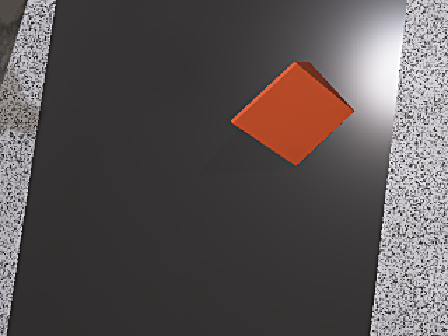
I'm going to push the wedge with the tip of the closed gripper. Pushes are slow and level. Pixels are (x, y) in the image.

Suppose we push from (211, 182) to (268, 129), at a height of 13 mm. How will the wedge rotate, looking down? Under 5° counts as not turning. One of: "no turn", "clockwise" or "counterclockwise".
no turn
